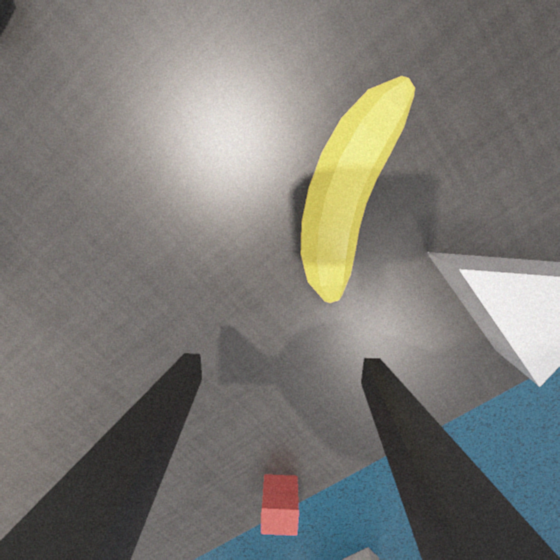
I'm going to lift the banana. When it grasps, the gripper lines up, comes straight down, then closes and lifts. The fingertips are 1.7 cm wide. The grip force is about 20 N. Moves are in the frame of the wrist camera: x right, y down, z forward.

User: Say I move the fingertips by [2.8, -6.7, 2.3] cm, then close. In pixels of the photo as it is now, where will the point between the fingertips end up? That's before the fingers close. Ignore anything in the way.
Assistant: [328, 247]

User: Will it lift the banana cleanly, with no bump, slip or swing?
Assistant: Yes

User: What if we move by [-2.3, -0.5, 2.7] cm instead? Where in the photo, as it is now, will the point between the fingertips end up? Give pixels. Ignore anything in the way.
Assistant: [245, 347]

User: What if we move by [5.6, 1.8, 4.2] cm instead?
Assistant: [364, 377]

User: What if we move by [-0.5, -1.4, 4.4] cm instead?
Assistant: [274, 327]

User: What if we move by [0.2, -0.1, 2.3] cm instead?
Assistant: [284, 354]
